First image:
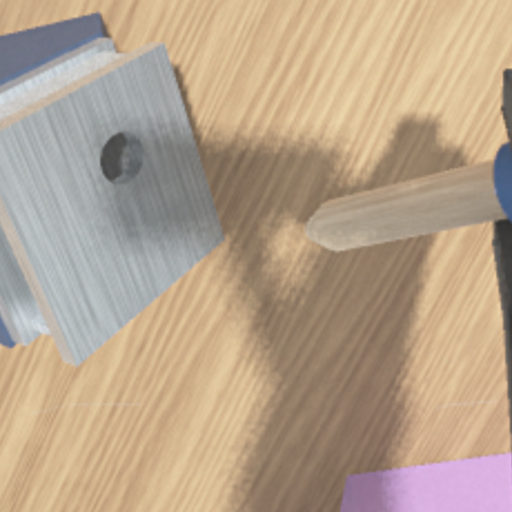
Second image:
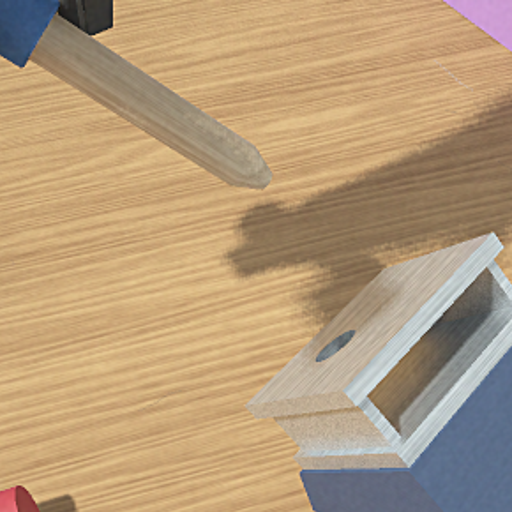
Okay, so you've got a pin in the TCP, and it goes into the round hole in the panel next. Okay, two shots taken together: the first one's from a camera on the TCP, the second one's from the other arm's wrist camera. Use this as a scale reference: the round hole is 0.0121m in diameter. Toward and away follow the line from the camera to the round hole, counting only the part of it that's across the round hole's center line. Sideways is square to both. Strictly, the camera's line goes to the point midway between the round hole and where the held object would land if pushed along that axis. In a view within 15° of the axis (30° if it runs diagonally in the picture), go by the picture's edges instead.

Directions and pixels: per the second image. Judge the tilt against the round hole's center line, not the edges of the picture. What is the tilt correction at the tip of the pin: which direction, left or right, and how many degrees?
Left, 19.7°
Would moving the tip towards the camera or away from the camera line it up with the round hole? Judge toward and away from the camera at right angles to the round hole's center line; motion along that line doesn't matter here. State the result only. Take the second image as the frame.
Towards
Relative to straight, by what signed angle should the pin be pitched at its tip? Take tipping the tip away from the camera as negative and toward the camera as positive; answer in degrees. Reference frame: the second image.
+8.7°
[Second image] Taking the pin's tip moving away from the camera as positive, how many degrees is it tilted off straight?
8.7°
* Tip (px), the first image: (313, 230)
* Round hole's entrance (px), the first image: (122, 158)
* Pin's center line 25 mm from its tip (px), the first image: (395, 212)
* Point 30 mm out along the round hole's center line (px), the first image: (221, 176)
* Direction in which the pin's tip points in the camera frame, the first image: [-0.76, 0.23, 0.61]
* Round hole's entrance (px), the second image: (335, 345)
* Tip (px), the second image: (267, 181)
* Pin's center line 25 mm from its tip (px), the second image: (173, 120)
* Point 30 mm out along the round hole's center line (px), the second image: (251, 245)
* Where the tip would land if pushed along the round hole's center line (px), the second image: (361, 298)
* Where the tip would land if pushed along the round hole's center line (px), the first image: (194, 204)
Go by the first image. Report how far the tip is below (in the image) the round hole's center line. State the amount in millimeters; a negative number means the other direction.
+7
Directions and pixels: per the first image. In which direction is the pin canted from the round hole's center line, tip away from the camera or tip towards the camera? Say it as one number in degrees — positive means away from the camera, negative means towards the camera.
+12.6
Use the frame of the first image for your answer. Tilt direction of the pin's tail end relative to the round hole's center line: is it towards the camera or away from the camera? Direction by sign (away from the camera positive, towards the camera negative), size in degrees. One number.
-12.6
